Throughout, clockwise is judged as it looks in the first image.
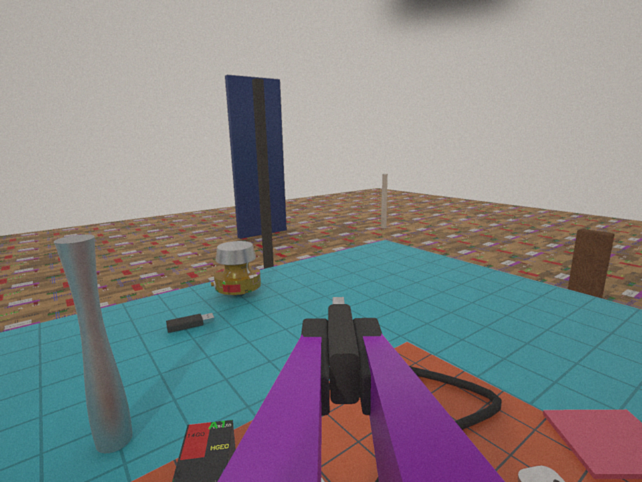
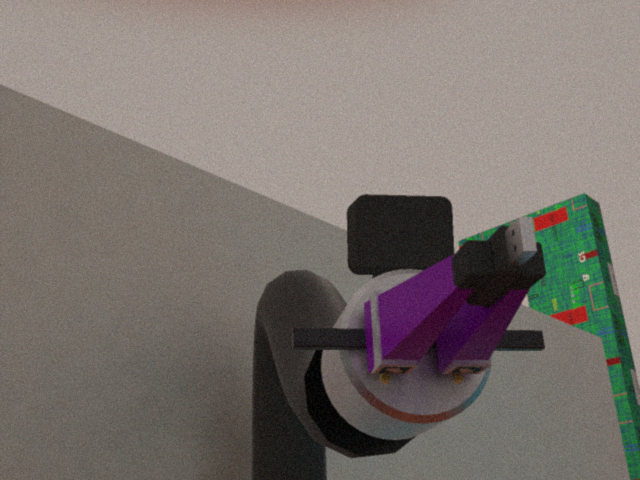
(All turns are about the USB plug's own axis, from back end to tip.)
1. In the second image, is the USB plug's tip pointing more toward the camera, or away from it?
toward
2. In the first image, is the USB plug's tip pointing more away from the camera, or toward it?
away
